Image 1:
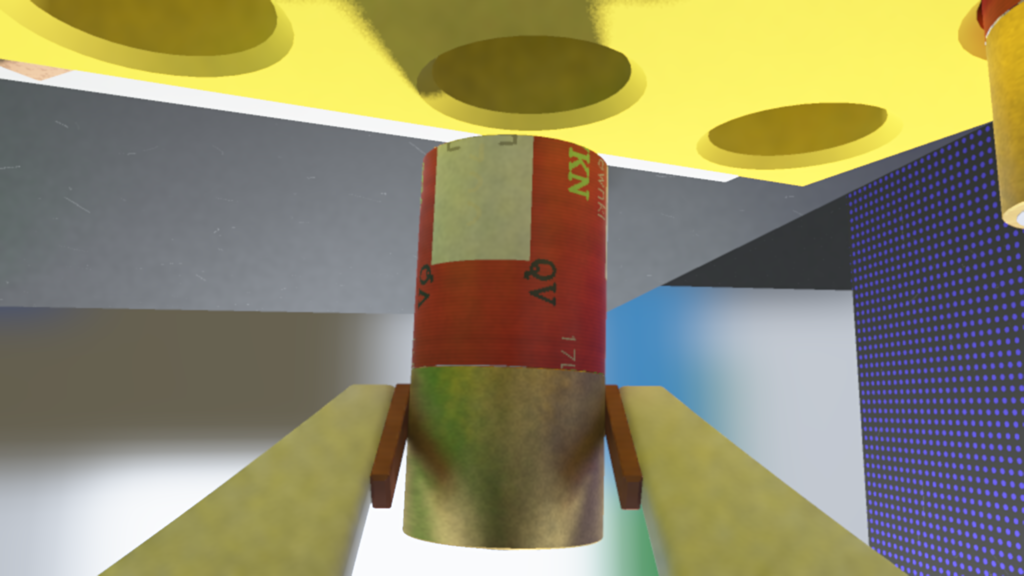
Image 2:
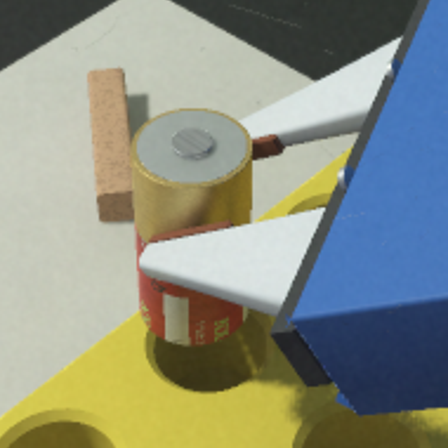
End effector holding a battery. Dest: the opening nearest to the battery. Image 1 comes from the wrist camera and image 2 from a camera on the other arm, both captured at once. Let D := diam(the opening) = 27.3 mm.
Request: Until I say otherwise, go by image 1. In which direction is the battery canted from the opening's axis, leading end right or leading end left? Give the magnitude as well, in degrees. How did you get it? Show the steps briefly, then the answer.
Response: Leading end at x=515, y=166
50 mm back along its center line: x=502, y=534
If it were straight, that would be at x=513, y=534
The difference has a component of 11.1 px left
At about 7.67 px/mm, that's 11.1 / 7.67 = 1.4 mm
Its back end leans asin(1.4 / 50) = 2° that way, so its leading end points right
Answer: right, 2 degrees
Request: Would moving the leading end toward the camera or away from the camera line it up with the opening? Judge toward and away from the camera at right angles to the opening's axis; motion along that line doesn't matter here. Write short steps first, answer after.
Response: Image 1: leading end at x=515, y=166, opening at x=531, y=90
Image 2: leading end at x=194, y=304, opening at x=210, y=340
Let g be the gap along the axis, d the offset away from image 1's camera, and s the offset to the right in image 1
s ≈ -2.2 mm
In image 1 it looks 10.4 mm out along the axis: 0.92 g + 0.4 d = 10.4
In image 2 it looks -3.2 mm across the axis (right is positive): -0.92 d - 0.38 s = -3.2
Solving: g = 9.4 mm, d = 4.4 mm
Answer: toward
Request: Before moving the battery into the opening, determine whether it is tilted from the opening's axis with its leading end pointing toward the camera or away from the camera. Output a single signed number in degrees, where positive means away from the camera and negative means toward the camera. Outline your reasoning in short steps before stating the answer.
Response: If it were straight, the battery would be seen about 72° from end-on
It's seen about 71° from end-on
Its back end leans 72 - 71 = 1° toward the camera, so its leading end points away from the camera
Answer: 1
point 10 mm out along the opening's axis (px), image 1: x=531, y=160
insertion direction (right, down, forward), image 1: [0.00, -0.99, 0.15]
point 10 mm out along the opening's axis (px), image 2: x=209, y=313
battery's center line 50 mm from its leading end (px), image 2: x=191, y=145
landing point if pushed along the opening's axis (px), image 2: x=196, y=329
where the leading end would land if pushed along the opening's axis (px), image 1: x=515, y=102
